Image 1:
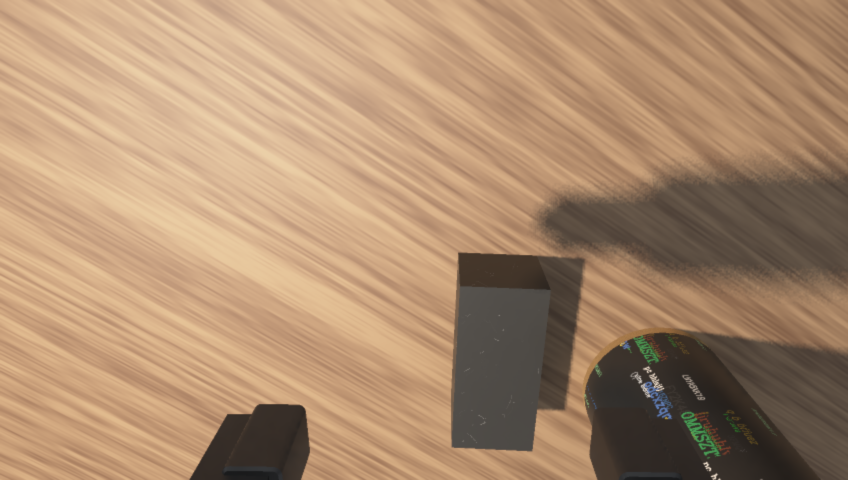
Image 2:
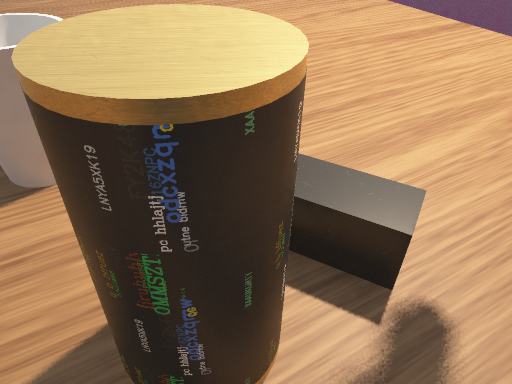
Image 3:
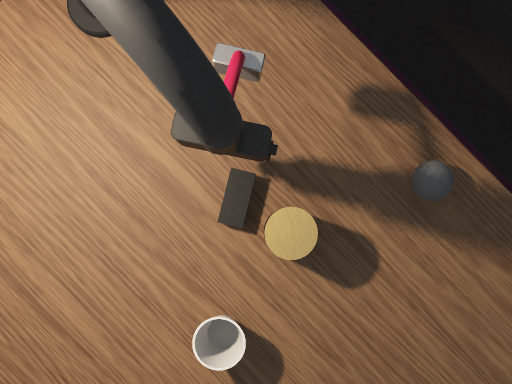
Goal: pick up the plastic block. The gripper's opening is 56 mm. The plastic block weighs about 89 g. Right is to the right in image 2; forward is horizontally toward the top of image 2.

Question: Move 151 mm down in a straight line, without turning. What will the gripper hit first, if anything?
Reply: The table
